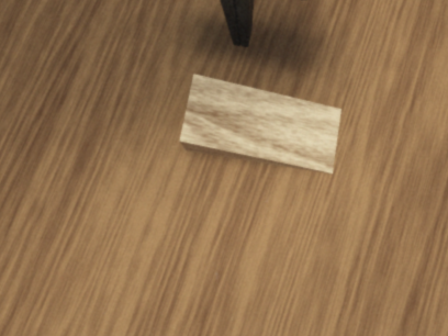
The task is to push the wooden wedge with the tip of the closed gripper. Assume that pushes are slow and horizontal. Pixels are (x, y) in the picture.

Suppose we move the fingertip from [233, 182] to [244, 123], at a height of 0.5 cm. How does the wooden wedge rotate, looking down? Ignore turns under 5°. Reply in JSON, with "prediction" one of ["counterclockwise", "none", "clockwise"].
{"prediction": "none"}

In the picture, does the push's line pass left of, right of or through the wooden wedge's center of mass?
Through it

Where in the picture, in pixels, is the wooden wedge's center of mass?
[244, 123]
